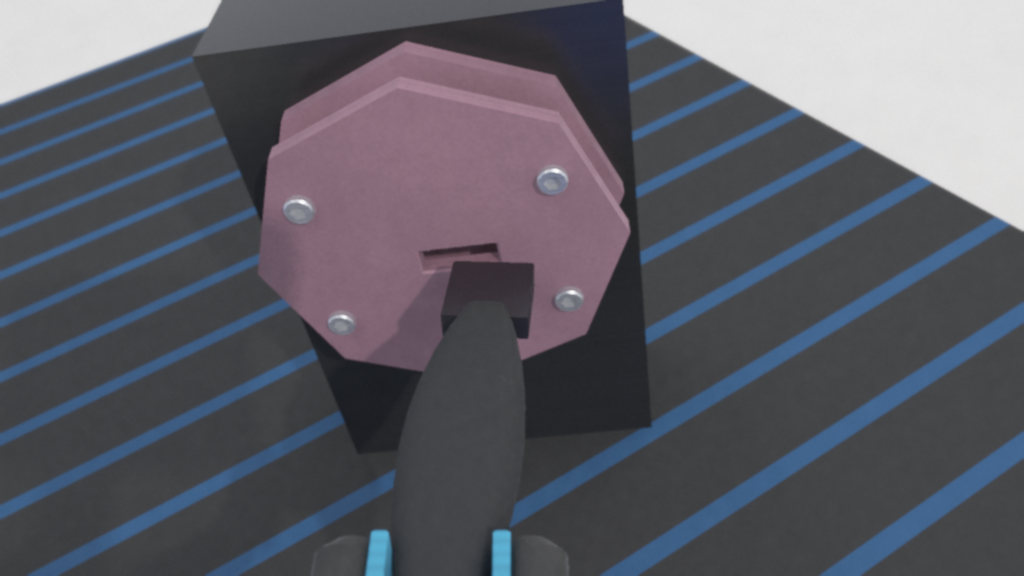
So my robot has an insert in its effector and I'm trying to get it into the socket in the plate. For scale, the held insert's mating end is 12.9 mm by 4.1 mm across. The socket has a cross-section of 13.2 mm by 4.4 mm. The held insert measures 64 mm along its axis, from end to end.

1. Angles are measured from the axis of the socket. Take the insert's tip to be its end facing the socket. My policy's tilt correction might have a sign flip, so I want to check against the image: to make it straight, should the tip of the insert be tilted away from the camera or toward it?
The tip should be tilted toward the camera.

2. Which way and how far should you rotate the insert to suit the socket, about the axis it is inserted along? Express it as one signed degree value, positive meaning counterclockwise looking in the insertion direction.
+6°

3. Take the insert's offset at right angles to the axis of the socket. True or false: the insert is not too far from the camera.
True

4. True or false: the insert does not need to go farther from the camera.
False

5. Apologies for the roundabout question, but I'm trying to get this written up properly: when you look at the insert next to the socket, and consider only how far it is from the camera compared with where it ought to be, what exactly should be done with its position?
Move it farther from the camera

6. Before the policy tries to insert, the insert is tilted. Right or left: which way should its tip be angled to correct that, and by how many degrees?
Left, 6 degrees

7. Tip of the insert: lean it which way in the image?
Left

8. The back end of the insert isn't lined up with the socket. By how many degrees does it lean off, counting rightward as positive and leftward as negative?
-6°

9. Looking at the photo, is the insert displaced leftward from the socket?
No

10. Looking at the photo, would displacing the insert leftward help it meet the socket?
Yes
